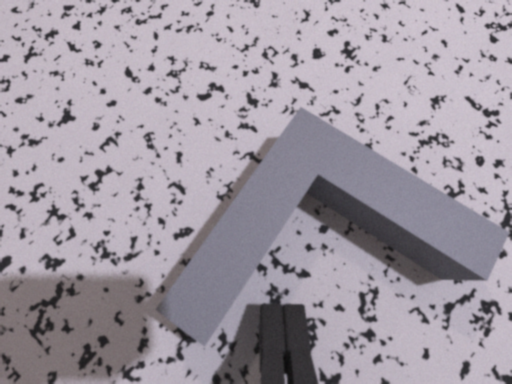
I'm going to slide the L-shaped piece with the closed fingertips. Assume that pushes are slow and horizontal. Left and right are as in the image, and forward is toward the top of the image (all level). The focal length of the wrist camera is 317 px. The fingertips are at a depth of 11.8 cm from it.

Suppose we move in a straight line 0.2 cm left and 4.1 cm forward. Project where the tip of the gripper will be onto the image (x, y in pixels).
[273, 208]

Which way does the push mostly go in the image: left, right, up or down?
up

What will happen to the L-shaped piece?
It slides, and turns clockwise by about 20° (seen from above).
